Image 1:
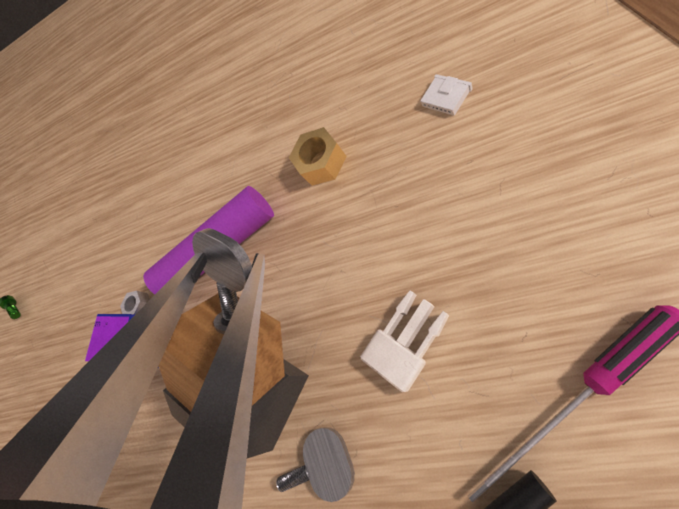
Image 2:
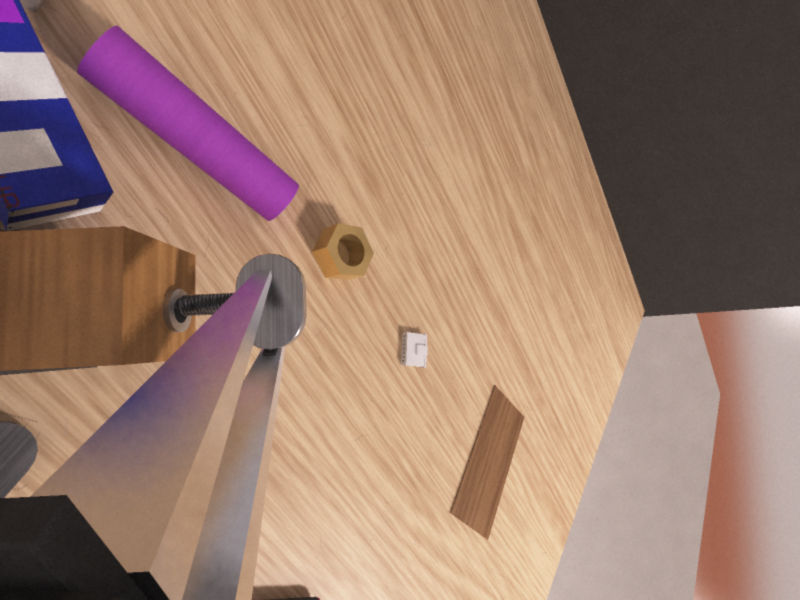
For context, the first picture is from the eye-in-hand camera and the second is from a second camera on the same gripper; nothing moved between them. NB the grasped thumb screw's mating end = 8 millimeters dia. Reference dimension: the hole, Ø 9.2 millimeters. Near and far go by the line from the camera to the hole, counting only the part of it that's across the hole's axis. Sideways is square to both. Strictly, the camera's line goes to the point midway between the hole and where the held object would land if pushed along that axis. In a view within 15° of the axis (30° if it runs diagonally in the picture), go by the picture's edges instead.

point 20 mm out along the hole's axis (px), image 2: (236, 307)
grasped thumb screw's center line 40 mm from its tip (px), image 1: (218, 244)
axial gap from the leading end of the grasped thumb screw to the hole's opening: 0 mm
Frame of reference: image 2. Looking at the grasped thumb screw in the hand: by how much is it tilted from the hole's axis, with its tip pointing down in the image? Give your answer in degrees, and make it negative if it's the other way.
0
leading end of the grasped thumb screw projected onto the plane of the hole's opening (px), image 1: (231, 315)
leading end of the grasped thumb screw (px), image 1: (231, 315)
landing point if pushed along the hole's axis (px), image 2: (183, 305)
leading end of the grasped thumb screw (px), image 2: (184, 305)
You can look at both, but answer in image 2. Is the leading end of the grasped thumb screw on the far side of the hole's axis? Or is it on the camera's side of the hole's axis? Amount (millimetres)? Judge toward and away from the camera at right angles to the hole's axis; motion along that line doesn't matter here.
far side, 2 mm
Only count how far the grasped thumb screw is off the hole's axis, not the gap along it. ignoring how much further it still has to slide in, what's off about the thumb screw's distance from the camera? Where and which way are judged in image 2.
it's too far
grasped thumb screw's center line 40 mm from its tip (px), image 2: (293, 300)
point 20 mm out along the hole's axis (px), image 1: (224, 286)
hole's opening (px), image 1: (230, 319)
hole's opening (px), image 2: (180, 310)
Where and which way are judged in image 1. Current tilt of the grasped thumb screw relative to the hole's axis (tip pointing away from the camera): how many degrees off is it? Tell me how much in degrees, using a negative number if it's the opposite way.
0
